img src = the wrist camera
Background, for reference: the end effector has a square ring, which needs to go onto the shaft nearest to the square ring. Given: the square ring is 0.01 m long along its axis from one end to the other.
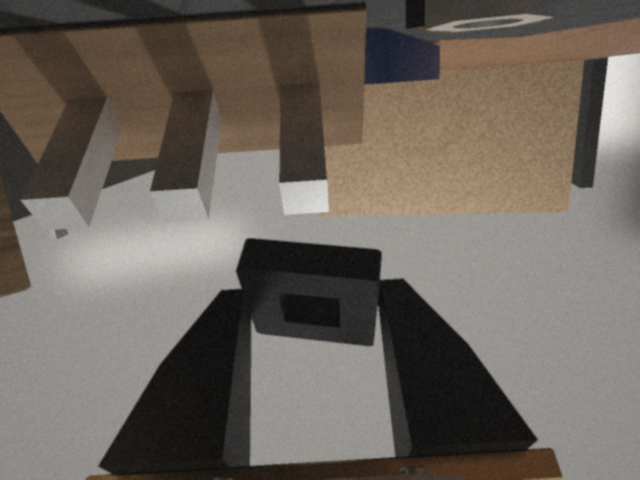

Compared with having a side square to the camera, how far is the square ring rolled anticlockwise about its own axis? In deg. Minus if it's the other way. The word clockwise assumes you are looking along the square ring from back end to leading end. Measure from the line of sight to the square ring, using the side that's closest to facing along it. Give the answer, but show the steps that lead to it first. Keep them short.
Across its leading end, its midline runs from [254, 274] to [379, 286]
Square to the camera, that would run from [253, 269] to [377, 291]
So it's rolled about 9° anticlockwise
=> 9
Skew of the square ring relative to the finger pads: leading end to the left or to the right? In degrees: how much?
11° right
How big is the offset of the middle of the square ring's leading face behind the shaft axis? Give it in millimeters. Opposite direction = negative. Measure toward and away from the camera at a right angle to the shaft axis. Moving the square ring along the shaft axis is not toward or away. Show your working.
Leading end at [315, 280], shaft at [304, 198]
Gap along the axis ≈ 31.8 mm
Pushed straight on, it lands at [311, 197]
Its miss has a component of 0.6 px toward the viewer
Scale that way ≈ 2.14 px/mm
Offset = 0.6 / 2.14 = 0.3 mm
=> -0.3
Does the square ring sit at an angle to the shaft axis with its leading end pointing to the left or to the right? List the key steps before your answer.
Leading end at [315, 280]
10 mm back along its center line: [310, 312]
If it were straight, that would be at [317, 312]
The difference has a component of 7.1 px to the left
At about 3.78 px/mm, that's 7.1 / 3.78 = 1.9 mm
Its back end leans asin(1.9 / 10) = 11° that way, so its leading end points to the right
=> right
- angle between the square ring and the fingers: 11°
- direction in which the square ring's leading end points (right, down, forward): [0.14, -0.78, 0.60]
